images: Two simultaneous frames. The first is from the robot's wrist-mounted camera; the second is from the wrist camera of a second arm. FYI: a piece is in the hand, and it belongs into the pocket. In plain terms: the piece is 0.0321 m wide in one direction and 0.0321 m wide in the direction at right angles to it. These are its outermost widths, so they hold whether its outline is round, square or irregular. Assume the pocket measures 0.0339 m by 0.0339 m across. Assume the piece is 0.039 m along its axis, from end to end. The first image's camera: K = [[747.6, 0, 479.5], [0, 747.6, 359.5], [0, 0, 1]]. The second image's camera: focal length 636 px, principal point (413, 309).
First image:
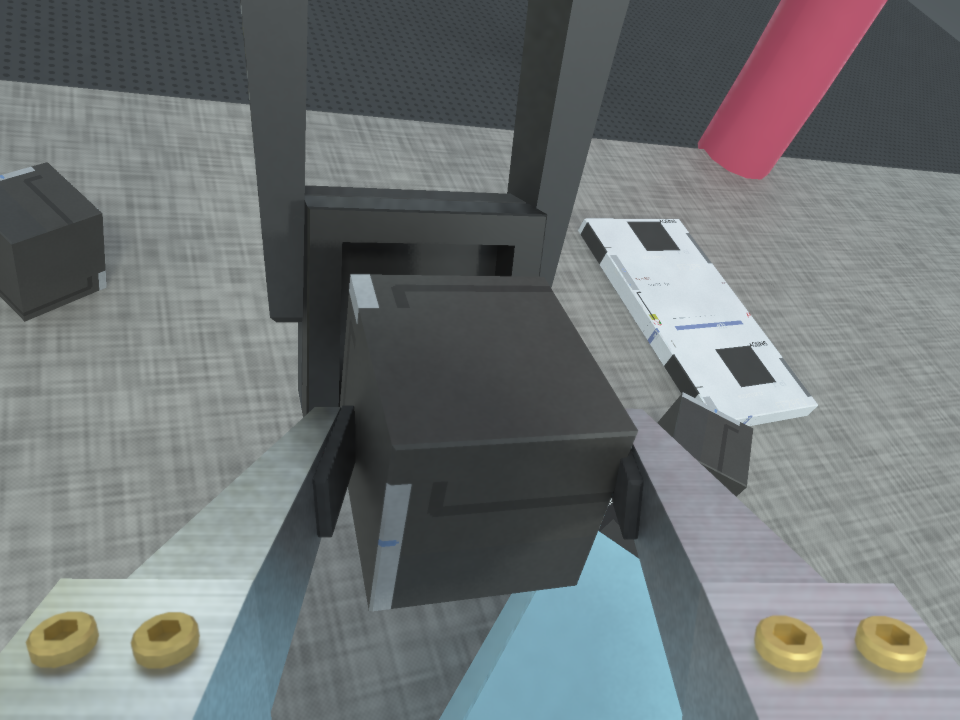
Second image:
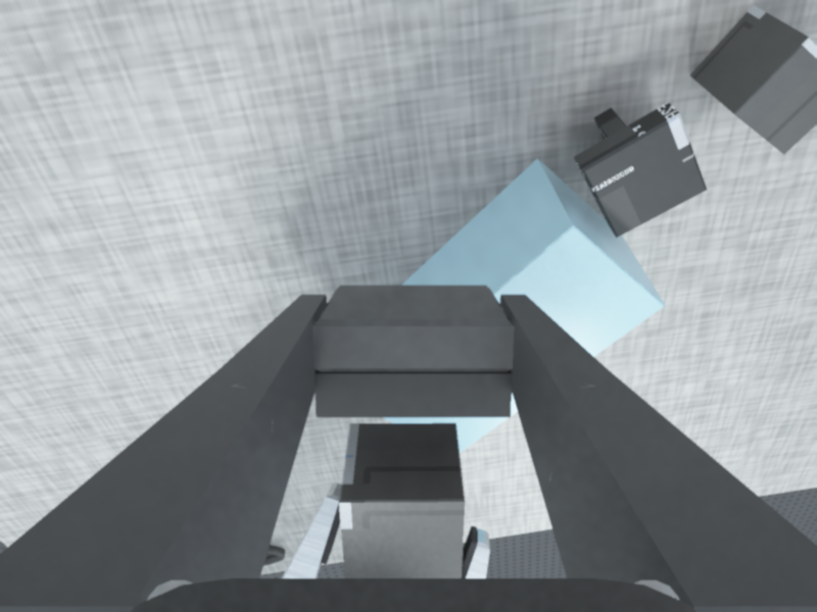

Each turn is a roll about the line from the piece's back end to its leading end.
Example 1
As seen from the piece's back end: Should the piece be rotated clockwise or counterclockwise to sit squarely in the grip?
counterclockwise

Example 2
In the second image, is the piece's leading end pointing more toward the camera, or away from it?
toward

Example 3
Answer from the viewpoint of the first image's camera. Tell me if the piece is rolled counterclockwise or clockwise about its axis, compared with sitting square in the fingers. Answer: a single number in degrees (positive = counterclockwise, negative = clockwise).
-10
